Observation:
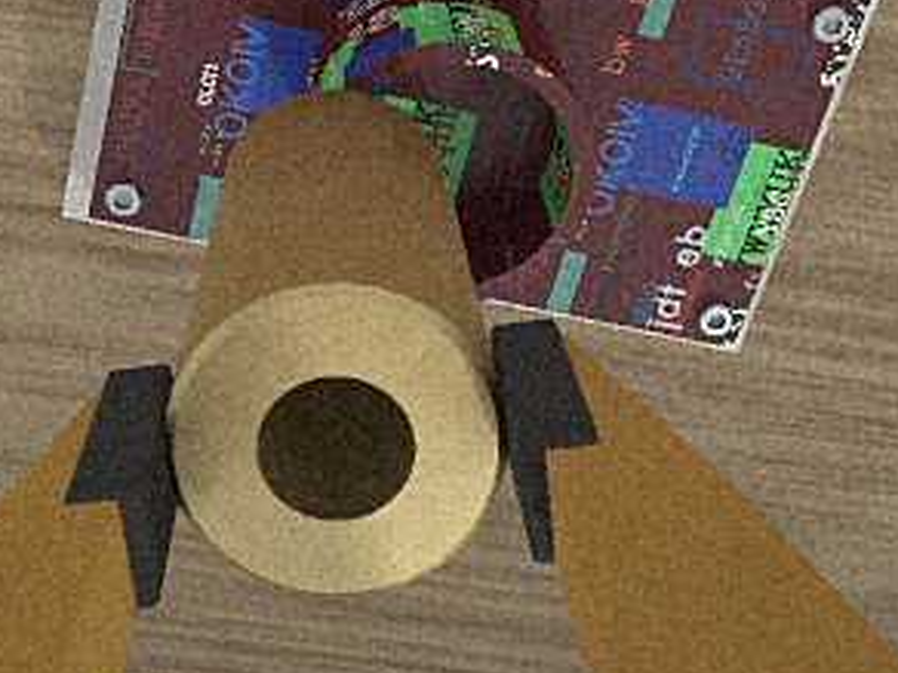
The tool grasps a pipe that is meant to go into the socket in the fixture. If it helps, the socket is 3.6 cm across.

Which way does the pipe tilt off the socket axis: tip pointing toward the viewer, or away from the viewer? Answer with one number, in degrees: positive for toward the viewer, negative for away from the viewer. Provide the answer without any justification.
-8.0

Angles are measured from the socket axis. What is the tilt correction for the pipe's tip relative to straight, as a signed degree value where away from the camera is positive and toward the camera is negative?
-8.0°

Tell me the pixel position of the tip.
(334, 200)

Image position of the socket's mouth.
(451, 178)

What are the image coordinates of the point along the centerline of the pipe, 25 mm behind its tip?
(335, 256)

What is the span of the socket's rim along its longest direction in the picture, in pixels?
246

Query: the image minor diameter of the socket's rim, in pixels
221

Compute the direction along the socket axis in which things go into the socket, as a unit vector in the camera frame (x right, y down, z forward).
[-0.01, -0.43, 0.90]

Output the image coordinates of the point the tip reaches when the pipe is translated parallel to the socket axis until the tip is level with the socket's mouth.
(334, 190)

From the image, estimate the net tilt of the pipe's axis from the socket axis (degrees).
8.0
